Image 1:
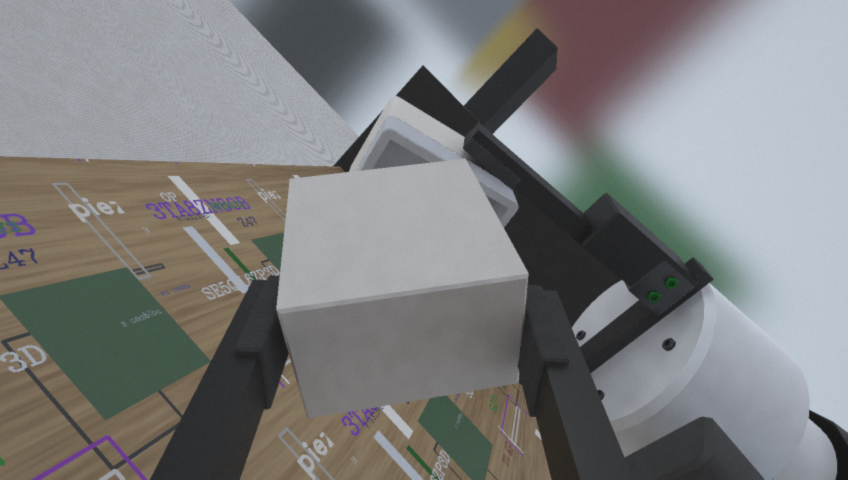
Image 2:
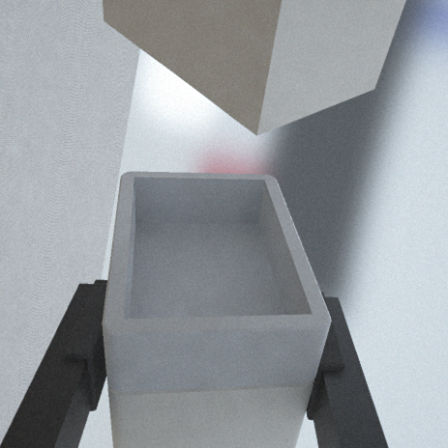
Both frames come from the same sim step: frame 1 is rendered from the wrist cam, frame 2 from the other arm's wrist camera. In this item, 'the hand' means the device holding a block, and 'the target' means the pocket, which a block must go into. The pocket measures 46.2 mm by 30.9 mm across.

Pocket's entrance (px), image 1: (426, 211)
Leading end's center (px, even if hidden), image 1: (384, 217)
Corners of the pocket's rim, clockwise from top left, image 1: (390, 139), (508, 208), (458, 273), (345, 214)
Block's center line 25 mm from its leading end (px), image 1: (395, 271)
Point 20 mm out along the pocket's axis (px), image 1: (427, 239)
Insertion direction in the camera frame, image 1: [-0.01, -0.49, 0.87]
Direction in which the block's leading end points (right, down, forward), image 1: [-0.17, -0.56, 0.81]
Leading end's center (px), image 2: (235, 56)
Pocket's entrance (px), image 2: (208, 234)
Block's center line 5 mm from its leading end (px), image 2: (238, 31)
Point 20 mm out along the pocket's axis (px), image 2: (215, 142)
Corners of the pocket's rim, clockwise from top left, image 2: (134, 177), (264, 179), (312, 314), (123, 319)
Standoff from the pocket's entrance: 30 mm
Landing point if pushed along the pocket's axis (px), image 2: (223, 191)
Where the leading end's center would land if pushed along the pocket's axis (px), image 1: (390, 175)

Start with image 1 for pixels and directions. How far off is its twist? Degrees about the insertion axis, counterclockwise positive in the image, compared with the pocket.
+35

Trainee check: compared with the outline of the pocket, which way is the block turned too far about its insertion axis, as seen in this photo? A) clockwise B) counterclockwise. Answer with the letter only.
B

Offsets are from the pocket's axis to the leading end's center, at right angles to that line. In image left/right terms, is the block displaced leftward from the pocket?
Yes

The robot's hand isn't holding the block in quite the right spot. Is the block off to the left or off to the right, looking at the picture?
It's off to the left.

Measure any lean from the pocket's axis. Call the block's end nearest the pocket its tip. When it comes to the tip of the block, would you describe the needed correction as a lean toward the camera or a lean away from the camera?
Away

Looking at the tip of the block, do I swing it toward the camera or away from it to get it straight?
Away

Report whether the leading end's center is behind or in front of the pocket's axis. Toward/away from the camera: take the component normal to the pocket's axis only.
In front

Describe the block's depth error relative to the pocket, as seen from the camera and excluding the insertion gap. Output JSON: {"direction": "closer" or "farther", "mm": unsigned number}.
{"direction": "closer", "mm": 12}

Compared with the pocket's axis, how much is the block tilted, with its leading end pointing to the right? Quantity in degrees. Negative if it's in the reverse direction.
-9

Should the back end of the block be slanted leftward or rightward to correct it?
It should be slanted leftward.

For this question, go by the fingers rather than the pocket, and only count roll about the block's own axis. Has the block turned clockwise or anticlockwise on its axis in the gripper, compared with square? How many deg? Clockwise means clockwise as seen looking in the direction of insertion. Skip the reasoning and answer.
6° anticlockwise
